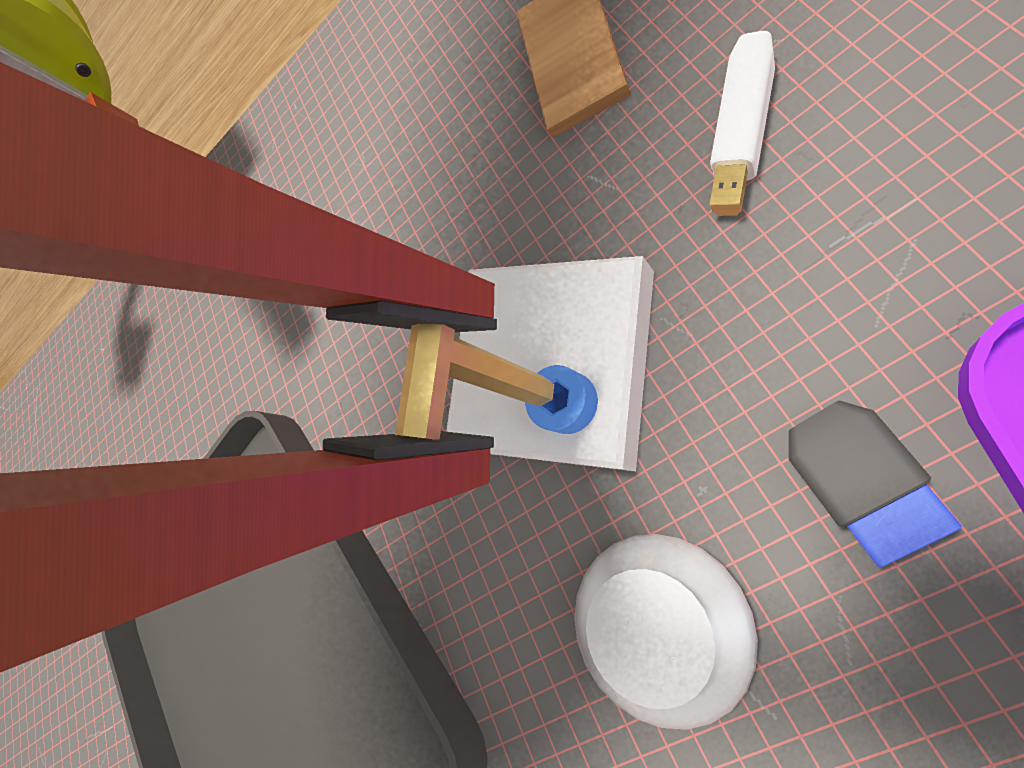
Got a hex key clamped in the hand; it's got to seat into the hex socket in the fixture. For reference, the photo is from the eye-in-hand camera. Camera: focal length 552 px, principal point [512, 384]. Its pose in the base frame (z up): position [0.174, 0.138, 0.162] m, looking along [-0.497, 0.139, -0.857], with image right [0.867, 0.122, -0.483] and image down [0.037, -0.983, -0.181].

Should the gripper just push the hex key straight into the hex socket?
Yes. It's lined up and straight, so slide it straight in.
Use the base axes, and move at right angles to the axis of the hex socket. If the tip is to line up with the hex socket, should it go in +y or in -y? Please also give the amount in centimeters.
-y, 0.02 cm
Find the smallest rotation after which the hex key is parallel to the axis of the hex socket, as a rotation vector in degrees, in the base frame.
[0, 0, 0]
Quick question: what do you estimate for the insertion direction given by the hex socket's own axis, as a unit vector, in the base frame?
[0.00, 0.00, -1.00]
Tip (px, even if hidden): [541, 391]
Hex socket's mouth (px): [553, 397]
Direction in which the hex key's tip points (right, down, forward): [0.48, 0.18, 0.86]
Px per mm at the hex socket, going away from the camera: 3.2
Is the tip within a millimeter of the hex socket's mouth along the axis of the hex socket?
No
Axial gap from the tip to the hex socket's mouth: 0.80 cm
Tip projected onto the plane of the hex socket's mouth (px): [554, 396]
